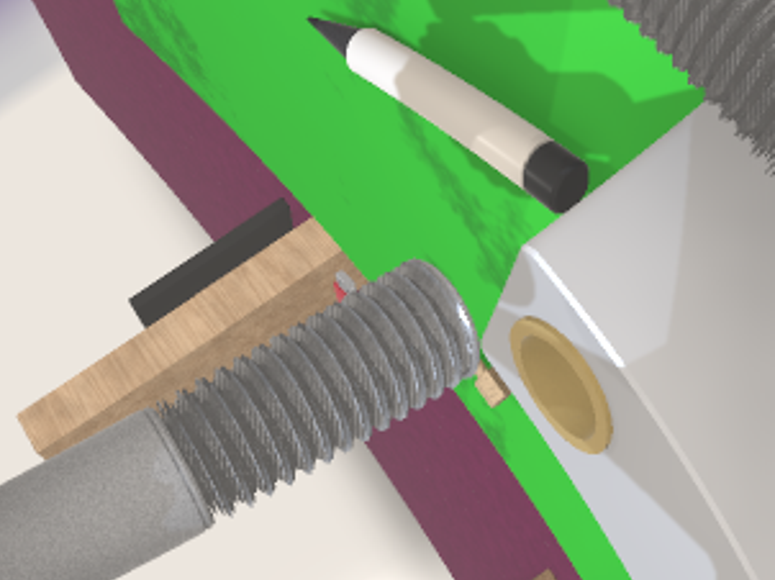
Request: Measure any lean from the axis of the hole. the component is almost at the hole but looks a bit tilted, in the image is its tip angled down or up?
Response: its tip is angled down.

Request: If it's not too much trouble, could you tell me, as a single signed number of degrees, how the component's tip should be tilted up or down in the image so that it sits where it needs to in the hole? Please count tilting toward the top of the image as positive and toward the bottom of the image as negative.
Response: +4°

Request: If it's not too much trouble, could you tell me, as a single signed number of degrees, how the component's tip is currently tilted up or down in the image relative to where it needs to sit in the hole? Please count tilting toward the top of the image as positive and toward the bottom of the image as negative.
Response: -4°

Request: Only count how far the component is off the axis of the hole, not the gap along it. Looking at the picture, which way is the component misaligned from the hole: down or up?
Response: Up

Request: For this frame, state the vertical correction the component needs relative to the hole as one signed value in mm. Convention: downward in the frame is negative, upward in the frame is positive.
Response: -20 mm

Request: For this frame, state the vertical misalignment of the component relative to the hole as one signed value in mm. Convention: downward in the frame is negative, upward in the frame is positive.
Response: +20 mm

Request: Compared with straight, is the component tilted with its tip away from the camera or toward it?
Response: It's tilted with its tip away from the camera.

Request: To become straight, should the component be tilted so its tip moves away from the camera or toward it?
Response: It should be tilted so its tip moves toward the camera.

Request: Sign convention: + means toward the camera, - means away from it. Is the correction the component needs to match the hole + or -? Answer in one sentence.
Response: The correction is -.

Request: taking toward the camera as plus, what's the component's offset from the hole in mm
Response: +16 mm
